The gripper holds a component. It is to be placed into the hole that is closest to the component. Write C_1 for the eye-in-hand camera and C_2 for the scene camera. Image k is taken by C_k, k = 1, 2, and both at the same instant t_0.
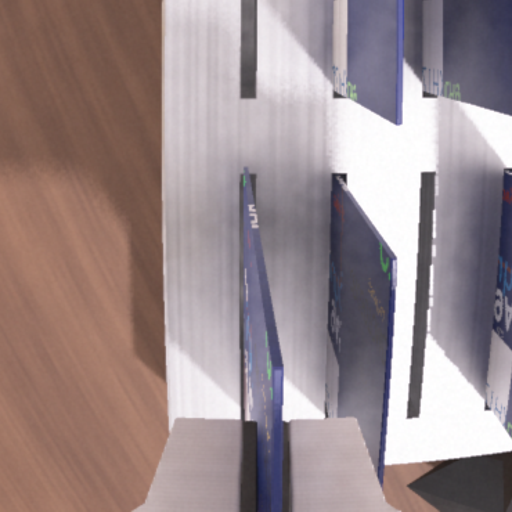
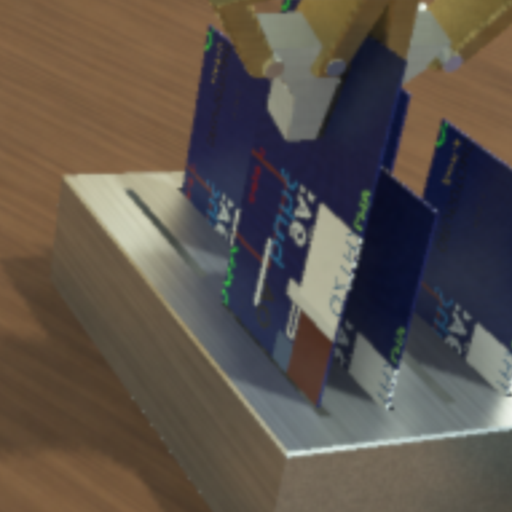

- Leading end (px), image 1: [246, 297]
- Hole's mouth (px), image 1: [247, 308]
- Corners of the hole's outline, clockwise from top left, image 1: [239, 173], [256, 173], [255, 426], [240, 426]
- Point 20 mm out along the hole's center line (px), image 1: [248, 349]
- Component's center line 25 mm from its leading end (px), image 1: [250, 349]
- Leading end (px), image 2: [267, 350]
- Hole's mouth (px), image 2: [273, 356]
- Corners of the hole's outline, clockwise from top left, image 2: [220, 302], [231, 302], [331, 416], [319, 417]
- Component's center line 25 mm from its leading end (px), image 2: [288, 261]
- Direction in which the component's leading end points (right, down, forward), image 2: [-0.18, 0.85, 0.50]
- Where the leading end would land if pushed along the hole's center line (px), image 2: [267, 351]
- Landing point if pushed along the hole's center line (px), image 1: [245, 296]
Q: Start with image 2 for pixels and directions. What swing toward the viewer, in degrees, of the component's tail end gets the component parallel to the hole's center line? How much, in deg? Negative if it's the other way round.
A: 1
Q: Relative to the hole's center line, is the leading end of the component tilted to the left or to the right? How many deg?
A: 1° left
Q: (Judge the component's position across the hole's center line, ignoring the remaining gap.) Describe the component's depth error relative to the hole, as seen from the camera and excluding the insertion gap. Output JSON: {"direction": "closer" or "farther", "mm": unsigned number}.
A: {"direction": "farther", "mm": 2.0}
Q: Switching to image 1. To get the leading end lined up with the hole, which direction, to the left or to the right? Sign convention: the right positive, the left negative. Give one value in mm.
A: 0.3
